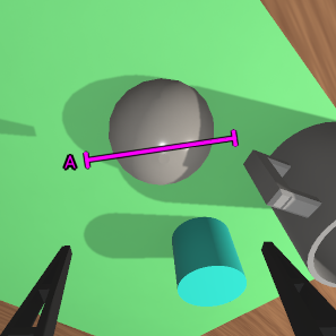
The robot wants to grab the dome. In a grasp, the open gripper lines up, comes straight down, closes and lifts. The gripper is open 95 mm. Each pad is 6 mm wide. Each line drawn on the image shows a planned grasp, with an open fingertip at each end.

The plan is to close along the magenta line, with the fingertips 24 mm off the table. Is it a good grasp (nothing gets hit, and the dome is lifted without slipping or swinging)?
No
